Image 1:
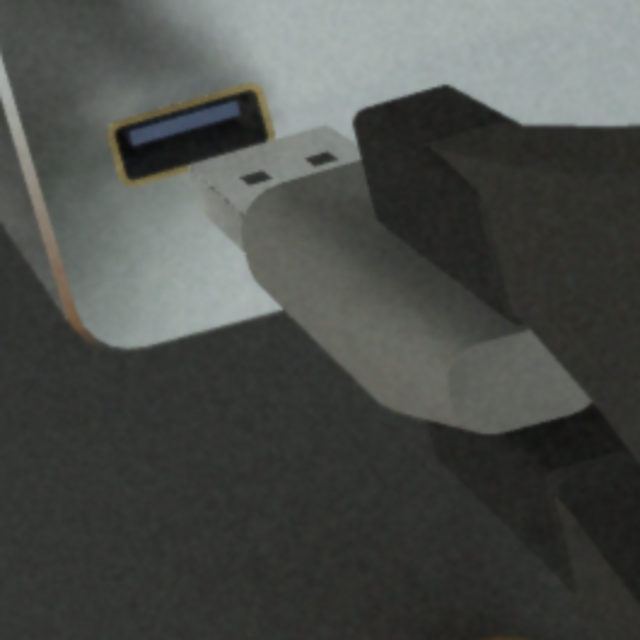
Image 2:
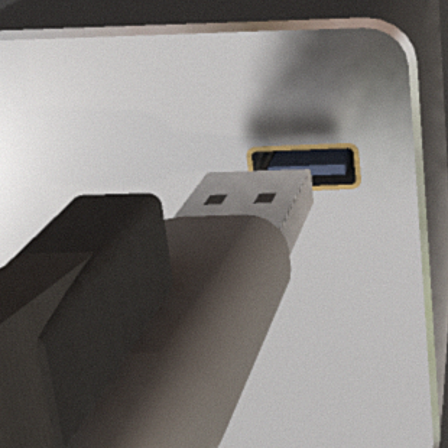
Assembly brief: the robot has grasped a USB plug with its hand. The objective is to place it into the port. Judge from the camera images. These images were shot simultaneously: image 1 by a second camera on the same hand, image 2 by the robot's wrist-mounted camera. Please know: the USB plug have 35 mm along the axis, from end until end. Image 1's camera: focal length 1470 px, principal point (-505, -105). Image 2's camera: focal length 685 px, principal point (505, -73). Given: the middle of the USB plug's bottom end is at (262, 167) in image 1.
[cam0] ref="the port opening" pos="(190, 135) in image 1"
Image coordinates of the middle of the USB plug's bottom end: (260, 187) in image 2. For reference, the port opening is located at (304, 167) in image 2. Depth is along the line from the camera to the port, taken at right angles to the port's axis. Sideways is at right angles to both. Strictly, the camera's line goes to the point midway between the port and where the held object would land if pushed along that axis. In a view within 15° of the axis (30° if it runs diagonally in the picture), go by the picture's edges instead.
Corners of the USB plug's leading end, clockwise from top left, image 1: (186, 164), (327, 122), (339, 171), (198, 211)
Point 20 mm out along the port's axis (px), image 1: (293, 221)
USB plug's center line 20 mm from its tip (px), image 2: (182, 319)
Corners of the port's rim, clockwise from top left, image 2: (250, 151), (353, 147), (356, 184), (255, 188)
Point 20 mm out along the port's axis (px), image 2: (250, 285)
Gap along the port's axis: 6 mm
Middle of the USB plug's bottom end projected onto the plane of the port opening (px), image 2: (277, 156)
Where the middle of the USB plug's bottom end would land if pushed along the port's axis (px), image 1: (231, 142)
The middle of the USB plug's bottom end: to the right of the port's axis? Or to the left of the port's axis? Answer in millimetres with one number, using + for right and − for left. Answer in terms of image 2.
-4
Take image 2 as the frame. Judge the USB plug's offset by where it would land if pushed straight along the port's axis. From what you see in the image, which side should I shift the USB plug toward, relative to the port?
The right
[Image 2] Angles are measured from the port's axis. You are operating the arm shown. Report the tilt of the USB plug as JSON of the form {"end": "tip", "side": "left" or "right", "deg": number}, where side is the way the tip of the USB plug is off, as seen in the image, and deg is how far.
{"end": "tip", "side": "right", "deg": 2}
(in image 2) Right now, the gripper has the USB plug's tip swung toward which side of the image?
Right
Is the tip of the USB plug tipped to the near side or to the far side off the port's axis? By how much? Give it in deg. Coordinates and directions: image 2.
1 degree to the far side
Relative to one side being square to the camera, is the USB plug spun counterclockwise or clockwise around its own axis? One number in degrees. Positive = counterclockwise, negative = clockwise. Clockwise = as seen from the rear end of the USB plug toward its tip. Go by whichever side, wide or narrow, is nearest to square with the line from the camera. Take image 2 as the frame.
33
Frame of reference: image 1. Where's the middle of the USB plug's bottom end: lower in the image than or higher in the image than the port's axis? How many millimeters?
1 mm lower
